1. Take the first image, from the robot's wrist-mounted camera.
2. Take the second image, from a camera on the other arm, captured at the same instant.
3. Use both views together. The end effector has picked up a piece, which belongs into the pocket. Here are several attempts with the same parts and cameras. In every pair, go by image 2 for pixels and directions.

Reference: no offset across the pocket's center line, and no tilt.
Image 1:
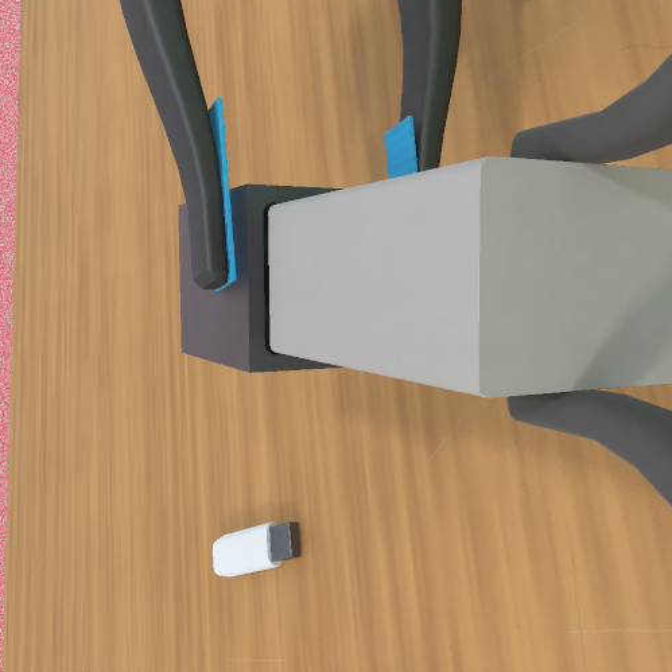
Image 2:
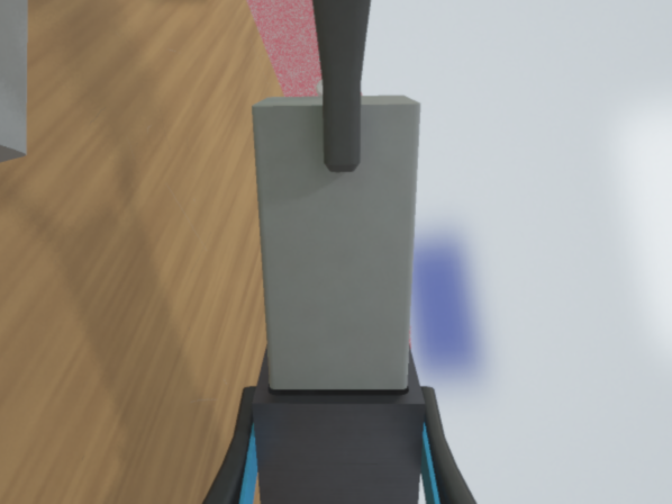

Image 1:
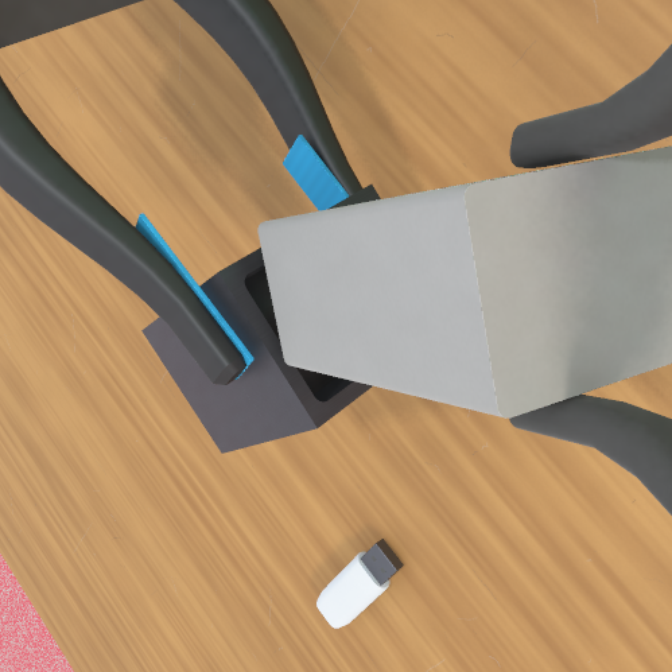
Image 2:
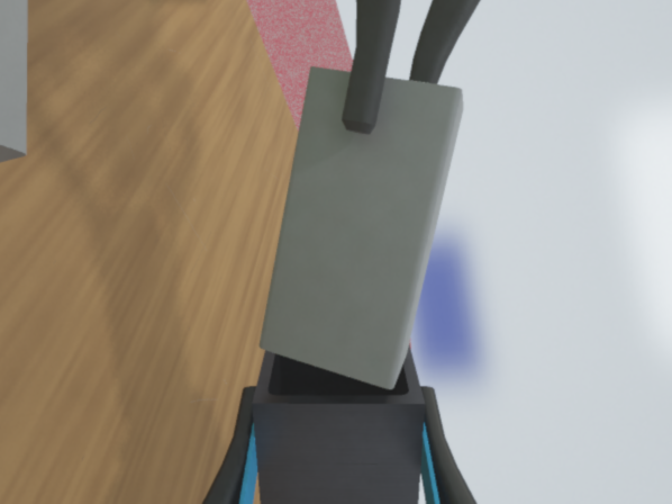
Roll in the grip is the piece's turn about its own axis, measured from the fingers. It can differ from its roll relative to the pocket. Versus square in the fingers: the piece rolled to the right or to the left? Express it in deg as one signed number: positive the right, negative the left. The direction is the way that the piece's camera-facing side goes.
11
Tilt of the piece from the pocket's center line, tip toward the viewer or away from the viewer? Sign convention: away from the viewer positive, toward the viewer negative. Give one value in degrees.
-11
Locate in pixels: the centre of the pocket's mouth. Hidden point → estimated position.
(337, 361)

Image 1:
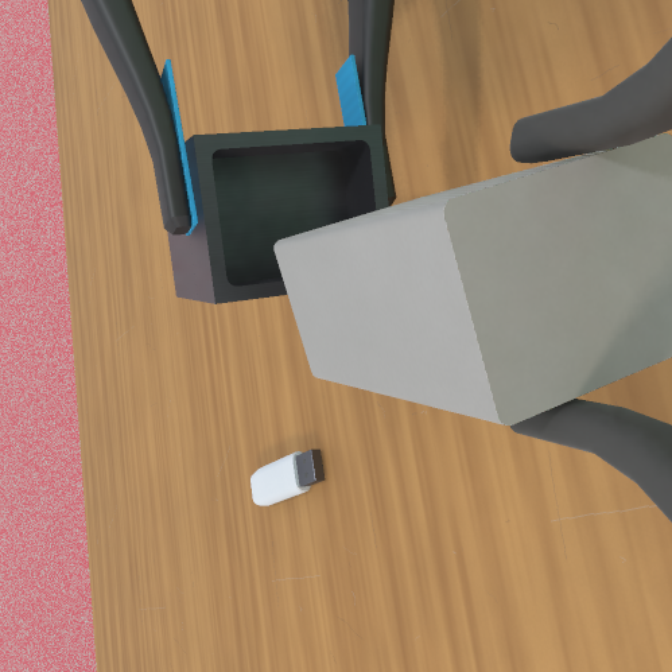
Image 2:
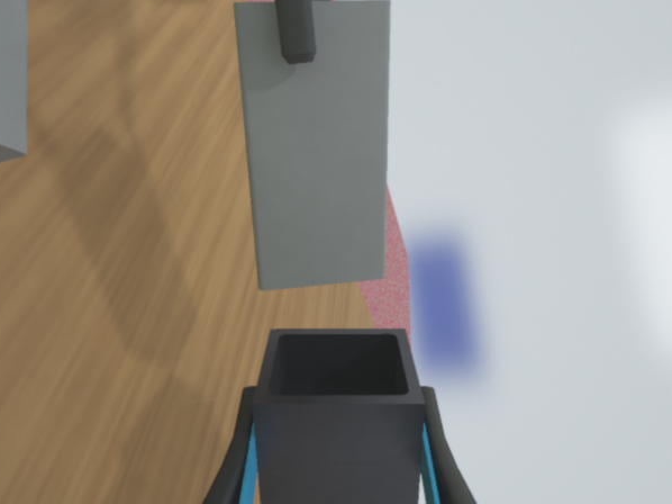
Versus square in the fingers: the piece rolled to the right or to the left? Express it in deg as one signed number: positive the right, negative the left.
17
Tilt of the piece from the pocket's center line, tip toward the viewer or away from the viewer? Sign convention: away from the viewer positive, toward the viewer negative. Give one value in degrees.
2
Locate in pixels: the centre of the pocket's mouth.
(337, 361)
